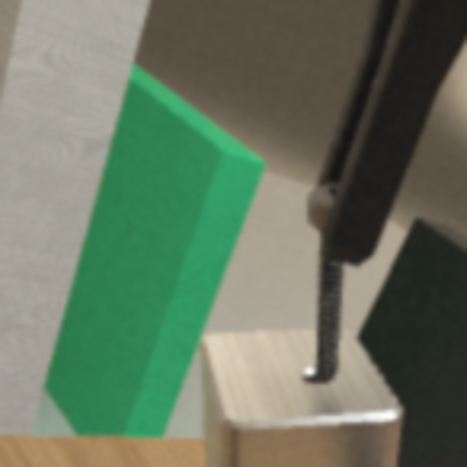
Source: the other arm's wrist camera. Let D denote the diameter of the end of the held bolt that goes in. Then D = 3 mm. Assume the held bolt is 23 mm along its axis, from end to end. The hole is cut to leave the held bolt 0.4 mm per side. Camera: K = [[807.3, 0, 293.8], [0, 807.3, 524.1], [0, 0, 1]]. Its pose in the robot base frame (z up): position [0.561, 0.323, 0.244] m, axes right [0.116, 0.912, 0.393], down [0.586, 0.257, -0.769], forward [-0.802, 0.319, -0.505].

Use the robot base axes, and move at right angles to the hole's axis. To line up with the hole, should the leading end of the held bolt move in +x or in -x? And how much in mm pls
-x, 3 mm

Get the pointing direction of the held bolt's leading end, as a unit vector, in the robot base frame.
[-0.16, 0.40, -0.90]

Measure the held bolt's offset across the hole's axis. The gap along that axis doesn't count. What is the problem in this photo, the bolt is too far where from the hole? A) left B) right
B

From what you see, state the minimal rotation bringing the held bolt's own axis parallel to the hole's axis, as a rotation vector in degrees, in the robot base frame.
[-2, -8, -3]

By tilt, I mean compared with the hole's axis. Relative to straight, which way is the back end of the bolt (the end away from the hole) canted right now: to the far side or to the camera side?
Camera side

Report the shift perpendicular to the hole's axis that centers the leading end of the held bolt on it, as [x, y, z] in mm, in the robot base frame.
[-3.2, -0.7, -0.3]

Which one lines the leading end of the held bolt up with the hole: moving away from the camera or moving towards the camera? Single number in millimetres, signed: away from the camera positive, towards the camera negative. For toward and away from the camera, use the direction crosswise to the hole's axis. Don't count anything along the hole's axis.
3
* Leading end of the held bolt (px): [326, 374]
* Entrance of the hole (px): [316, 376]
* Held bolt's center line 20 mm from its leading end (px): [333, 222]
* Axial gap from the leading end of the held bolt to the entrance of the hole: 2 mm
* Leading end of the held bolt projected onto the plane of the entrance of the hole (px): [325, 387]
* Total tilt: 9°
